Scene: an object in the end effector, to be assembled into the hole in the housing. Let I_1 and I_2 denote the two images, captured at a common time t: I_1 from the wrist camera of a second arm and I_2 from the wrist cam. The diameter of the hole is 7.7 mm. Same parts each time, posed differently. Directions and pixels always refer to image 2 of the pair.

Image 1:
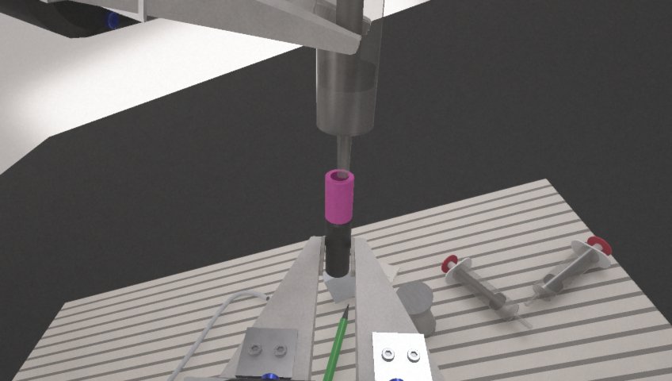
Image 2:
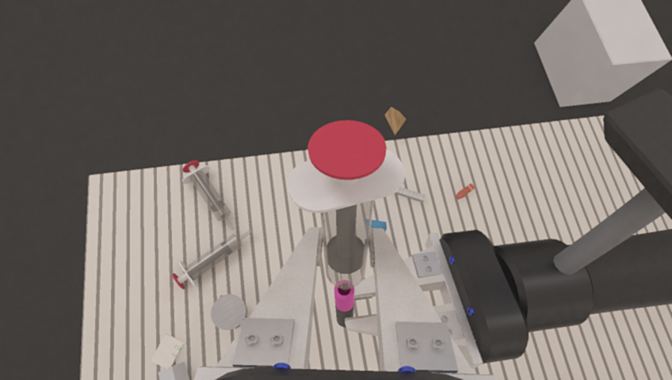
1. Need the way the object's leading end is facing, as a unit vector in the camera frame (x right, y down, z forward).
[0.01, 0.61, 0.79]

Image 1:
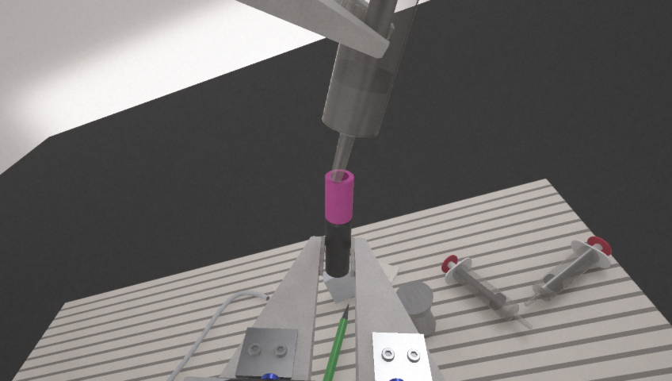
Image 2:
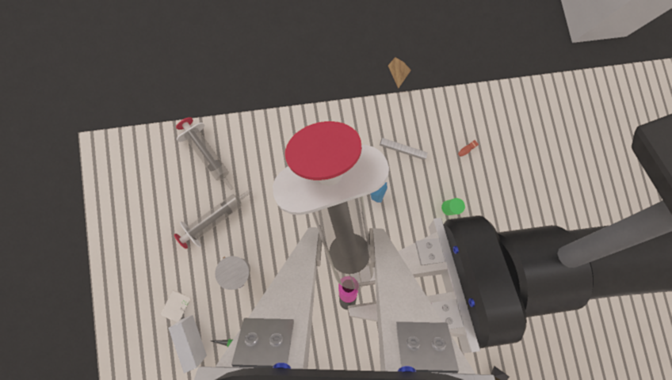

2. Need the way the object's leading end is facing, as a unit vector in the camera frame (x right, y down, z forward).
[0.15, 0.61, 0.78]

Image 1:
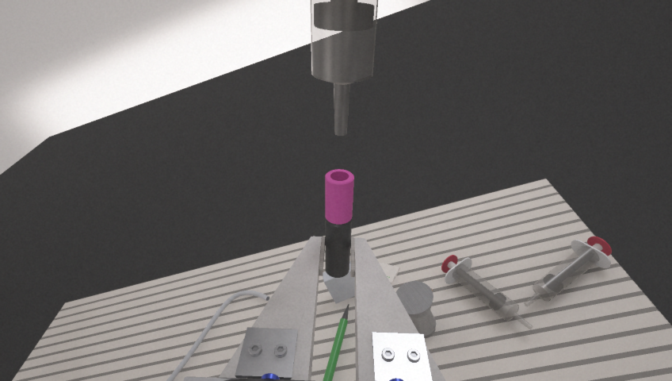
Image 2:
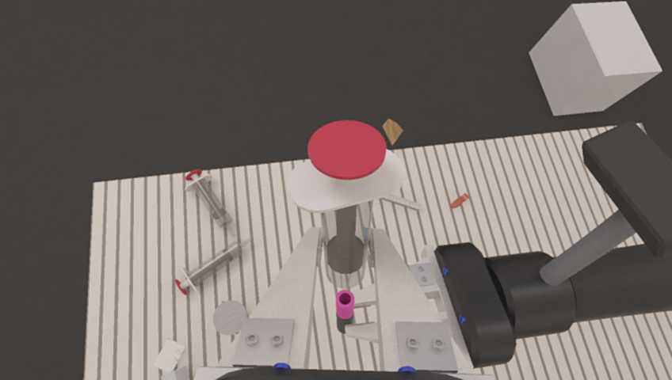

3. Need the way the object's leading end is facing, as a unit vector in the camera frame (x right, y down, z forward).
[0.01, 0.61, 0.79]
